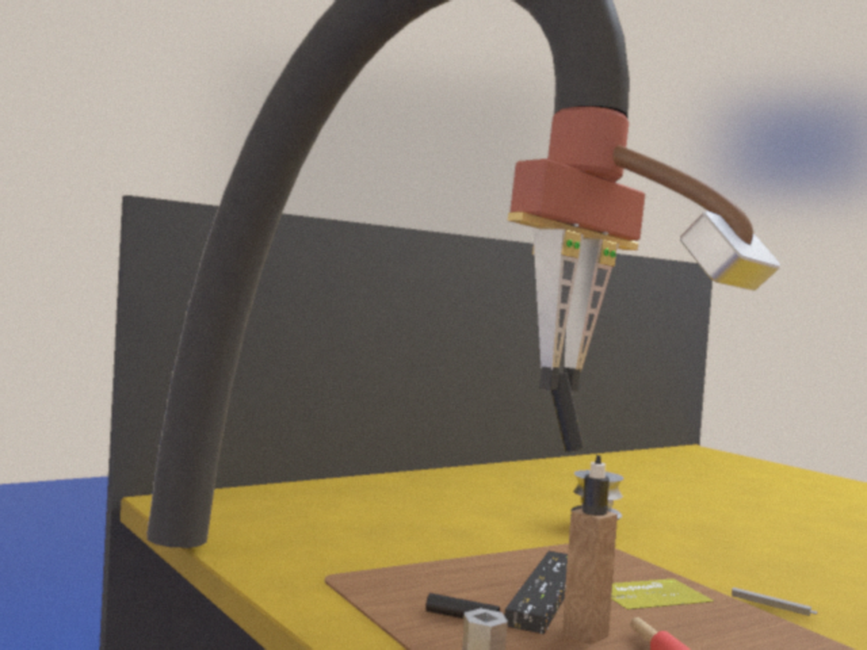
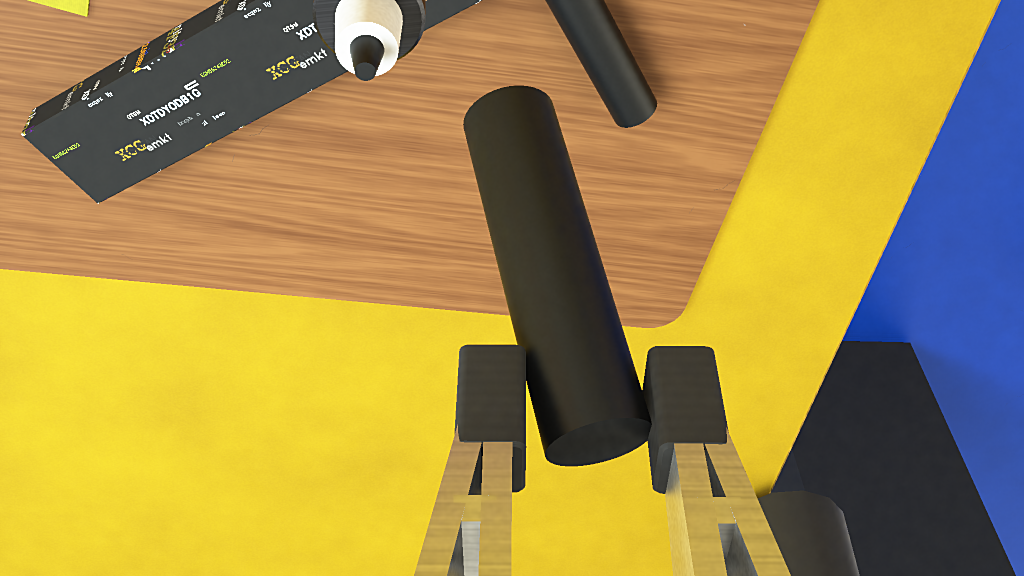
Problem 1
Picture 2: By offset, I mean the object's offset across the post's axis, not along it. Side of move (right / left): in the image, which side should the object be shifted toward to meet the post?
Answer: Left
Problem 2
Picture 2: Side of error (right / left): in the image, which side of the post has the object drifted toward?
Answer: Right
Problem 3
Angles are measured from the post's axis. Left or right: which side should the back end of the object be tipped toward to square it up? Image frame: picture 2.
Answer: Left
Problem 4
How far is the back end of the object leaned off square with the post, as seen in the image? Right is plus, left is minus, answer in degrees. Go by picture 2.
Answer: 9°
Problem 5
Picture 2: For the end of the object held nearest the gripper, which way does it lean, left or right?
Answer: right
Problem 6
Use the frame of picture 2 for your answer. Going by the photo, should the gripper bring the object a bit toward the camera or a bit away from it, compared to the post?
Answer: A bit toward the camera, 4.8 mm.
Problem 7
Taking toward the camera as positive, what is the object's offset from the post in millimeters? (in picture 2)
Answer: -4.8 mm
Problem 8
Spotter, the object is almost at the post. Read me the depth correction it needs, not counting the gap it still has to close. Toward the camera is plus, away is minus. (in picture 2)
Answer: +4.8 mm
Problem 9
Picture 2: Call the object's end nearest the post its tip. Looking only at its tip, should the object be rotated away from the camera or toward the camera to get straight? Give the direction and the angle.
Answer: Away from the camera, 14°
